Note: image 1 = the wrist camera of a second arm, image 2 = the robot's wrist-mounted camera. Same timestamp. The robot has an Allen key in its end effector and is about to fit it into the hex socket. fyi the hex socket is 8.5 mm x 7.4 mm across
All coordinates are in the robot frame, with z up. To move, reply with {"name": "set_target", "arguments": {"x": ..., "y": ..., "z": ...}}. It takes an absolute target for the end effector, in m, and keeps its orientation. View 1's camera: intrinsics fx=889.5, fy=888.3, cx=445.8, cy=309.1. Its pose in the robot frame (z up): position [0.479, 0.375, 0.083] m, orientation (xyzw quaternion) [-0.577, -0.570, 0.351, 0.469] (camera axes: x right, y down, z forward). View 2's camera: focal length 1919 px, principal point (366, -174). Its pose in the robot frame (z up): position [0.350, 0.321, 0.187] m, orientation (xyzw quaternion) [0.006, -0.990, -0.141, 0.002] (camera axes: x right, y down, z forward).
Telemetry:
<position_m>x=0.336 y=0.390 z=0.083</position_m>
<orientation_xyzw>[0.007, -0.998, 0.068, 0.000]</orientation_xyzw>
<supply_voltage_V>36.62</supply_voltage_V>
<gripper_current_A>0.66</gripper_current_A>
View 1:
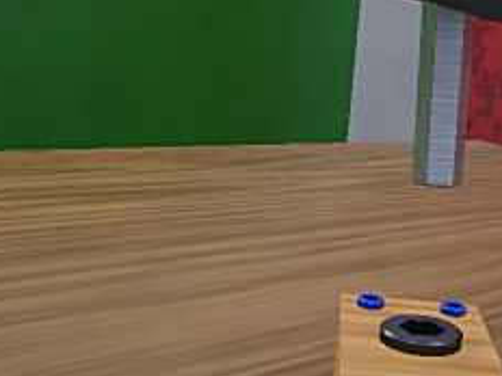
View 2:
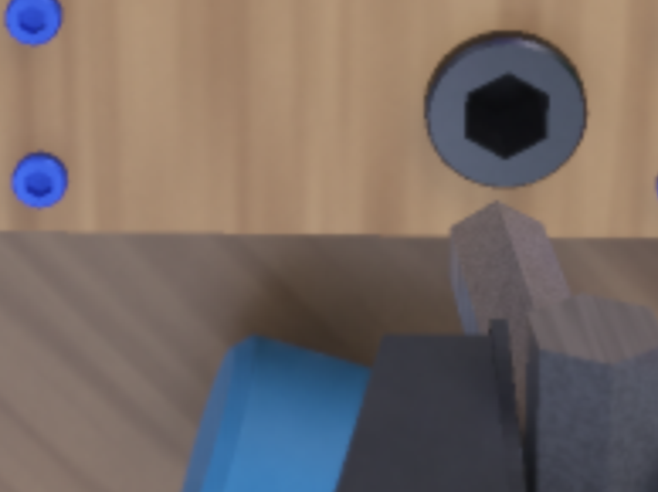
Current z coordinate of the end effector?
0.083

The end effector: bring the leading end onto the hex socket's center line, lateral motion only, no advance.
{"name": "set_target", "arguments": {"x": 0.333, "y": 0.391, "z": 0.083}}

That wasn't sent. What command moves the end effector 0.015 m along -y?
{"name": "set_target", "arguments": {"x": 0.336, "y": 0.375, "z": 0.083}}
